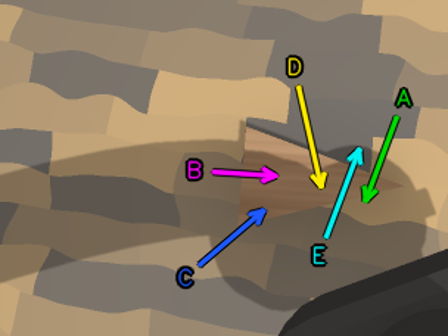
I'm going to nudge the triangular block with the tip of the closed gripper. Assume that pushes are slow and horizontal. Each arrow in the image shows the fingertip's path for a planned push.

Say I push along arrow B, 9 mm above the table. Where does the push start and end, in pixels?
From (213, 171) to (275, 175)

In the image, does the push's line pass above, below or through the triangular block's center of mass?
Through it

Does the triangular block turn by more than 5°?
No
